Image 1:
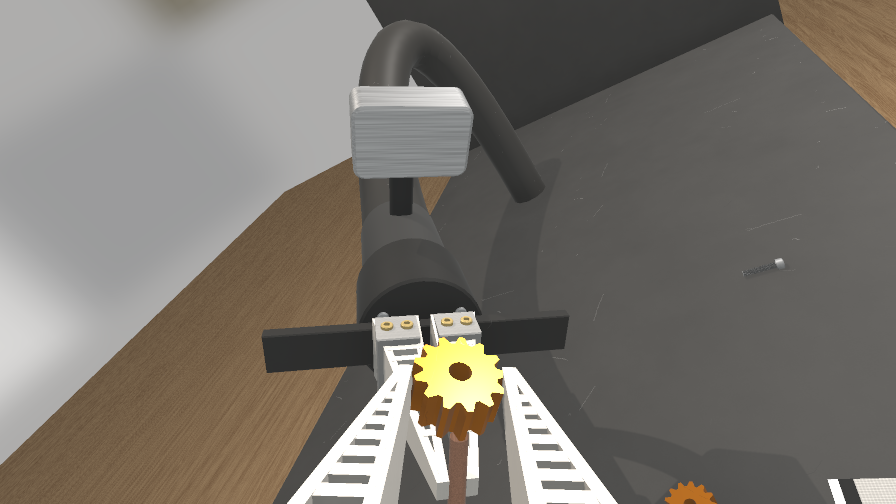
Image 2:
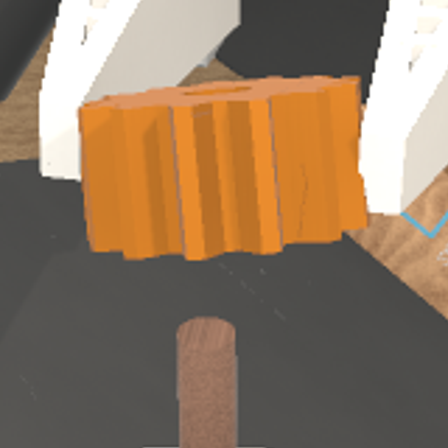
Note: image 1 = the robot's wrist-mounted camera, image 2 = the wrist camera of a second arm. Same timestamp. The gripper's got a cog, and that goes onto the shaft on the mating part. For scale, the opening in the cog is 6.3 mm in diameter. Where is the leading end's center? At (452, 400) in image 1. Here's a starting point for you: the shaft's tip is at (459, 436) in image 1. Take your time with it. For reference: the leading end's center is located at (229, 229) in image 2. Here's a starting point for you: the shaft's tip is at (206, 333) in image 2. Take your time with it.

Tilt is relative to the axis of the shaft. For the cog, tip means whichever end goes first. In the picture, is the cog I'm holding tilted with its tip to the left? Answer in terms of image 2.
No
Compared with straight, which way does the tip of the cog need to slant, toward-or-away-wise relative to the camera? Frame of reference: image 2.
Away from the camera
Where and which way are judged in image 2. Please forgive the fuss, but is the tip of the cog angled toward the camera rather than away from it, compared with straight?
Yes
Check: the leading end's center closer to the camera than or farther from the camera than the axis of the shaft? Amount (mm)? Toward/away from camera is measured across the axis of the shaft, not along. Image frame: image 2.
closer, 1 mm
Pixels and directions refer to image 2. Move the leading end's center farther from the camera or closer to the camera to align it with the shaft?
farther
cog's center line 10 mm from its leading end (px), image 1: (458, 376)
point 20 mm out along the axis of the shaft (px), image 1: (461, 374)
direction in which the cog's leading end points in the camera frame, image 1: [-0.17, 0.80, 0.57]
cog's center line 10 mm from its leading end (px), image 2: (219, 116)
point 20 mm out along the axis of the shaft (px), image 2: (203, 136)
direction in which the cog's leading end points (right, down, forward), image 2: [0.09, 0.99, 0.09]
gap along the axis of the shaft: 11 mm
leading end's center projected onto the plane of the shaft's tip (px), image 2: (229, 338)
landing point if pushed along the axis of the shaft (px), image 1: (451, 434)
